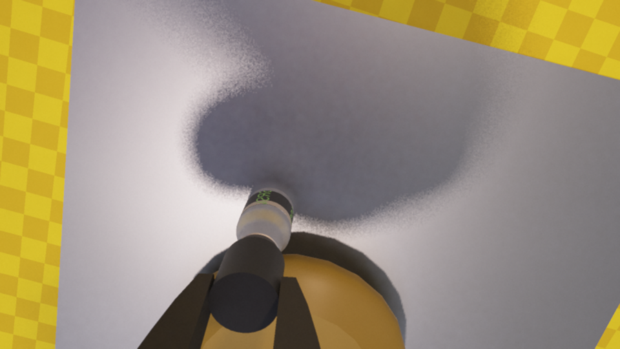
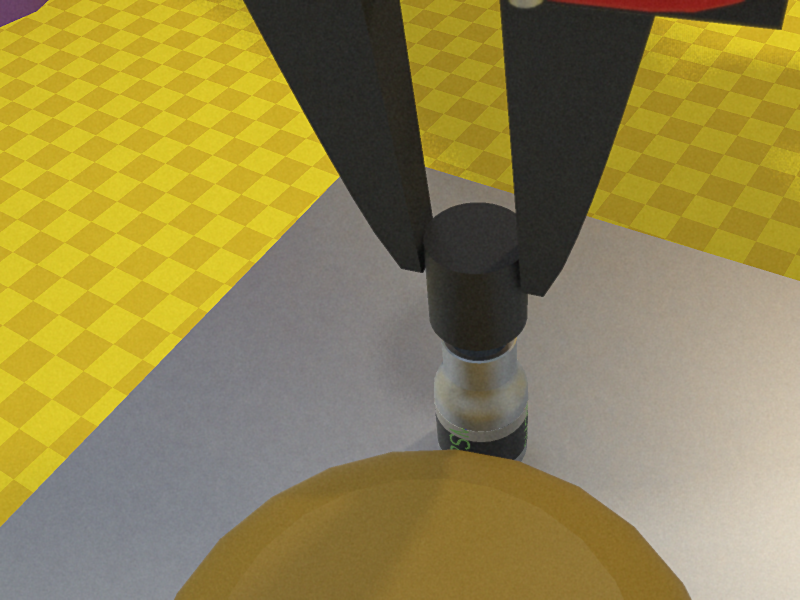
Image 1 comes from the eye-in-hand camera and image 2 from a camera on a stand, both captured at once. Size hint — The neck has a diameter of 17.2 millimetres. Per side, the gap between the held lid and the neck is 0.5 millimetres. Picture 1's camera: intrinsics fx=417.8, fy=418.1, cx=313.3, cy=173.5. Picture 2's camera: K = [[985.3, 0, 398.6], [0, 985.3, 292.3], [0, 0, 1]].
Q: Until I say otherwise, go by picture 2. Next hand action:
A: It's lined up and straight, so slide it straight on.
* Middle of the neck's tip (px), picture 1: (256, 254)
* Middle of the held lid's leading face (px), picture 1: (254, 263)
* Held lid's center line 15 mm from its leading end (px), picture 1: (248, 287)
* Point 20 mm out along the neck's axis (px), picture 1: (248, 284)
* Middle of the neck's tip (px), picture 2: (479, 333)
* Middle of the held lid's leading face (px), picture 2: (478, 314)
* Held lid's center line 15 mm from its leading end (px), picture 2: (476, 266)
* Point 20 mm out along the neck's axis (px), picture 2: (476, 269)
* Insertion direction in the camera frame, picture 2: [0.08, 0.70, 0.71]
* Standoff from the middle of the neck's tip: 6 mm
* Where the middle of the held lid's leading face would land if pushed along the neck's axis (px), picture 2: (478, 334)
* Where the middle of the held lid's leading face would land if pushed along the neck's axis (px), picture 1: (256, 254)
